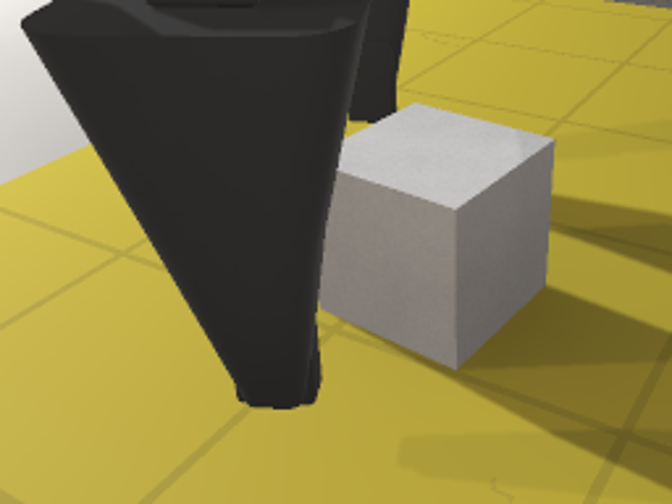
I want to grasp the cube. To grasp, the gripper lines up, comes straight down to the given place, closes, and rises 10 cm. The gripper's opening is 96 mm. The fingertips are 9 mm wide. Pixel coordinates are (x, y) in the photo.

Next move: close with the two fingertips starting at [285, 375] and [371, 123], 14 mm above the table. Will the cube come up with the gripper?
No.
